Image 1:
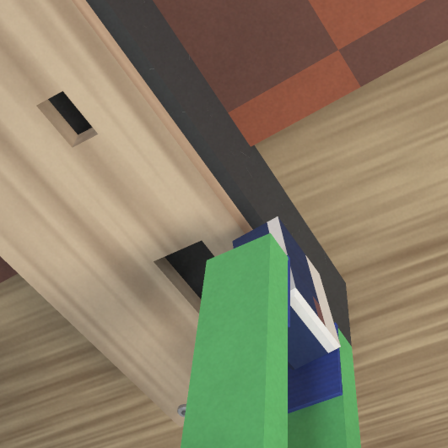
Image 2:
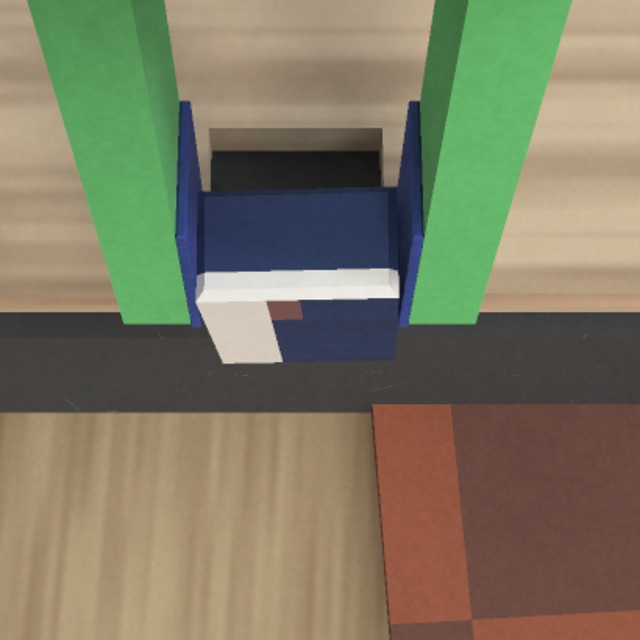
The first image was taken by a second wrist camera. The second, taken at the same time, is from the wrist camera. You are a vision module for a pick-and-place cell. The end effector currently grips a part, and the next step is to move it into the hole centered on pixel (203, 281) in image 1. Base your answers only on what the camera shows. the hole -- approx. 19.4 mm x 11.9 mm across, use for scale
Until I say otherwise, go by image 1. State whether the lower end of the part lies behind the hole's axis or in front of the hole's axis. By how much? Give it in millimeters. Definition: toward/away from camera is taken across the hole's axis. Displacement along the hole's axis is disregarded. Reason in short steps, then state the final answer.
Image 1: leading end at [276, 255], hole at [203, 281]
Image 2: leading end at [309, 316], hole at [295, 174]
Let g be the gap along the axis, d the offset away from image 1's camera, and s the offset to the right in image 1
s ≈ 14.5 mm
In image 1 it looks -7.1 mm out along the axis: 0.68 g + 0.73 d - 0.05 s = -7.1
In image 2 it looks 1.3 mm across the axis (right is positive): -0.82 d - 0.57 s = 1.3
Solving: g = 3.1 mm, d = -11.7 mm
=> in front, 11.7 mm

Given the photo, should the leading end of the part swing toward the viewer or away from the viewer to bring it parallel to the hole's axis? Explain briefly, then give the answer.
Leading end at [276, 255]
20 mm back along its center line: [292, 325]
If it were straight, that would be at [274, 328]
The difference has a component of 2.8 px toward the viewer
At about 3.98 px/mm, that's 2.8 / 3.98 = 0.7 mm
Its back end leans asin(0.7 / 20) = 2° that way, so its leading end points away from the viewer
=> toward

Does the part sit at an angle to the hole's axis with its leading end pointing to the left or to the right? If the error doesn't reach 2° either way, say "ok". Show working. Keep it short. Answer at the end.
Leading end at [276, 255]
20 mm back along its center line: [292, 325]
If it were straight, that would be at [274, 328]
The difference has a component of 17.4 px to the right
At about 5.63 px/mm, that's 17.4 / 5.63 = 3.1 mm
Its back end leans asin(3.1 / 20) = 9° that way, so its leading end points to the left
=> left
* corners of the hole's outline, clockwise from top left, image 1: [153, 261], [201, 240], [250, 301], [204, 319]
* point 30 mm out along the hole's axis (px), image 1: [186, 395]
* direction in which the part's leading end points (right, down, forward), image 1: [-0.17, -0.60, 0.78]
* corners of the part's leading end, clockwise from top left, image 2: [232, 278], [385, 275], [387, 354], [232, 357]
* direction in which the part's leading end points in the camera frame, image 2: [0.06, 0.15, 0.99]
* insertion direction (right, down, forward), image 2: [0.00, 0.30, 0.95]
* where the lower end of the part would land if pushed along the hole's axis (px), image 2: [308, 330]
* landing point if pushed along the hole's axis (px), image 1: [276, 244]
